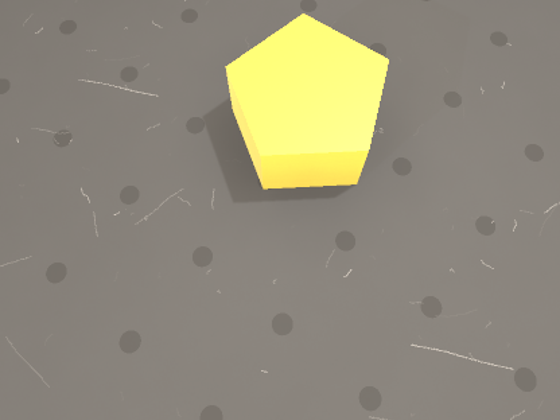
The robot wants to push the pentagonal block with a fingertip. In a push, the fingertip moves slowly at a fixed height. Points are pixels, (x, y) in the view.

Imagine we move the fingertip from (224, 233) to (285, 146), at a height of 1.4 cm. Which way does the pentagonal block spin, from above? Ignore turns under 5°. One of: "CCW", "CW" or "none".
none
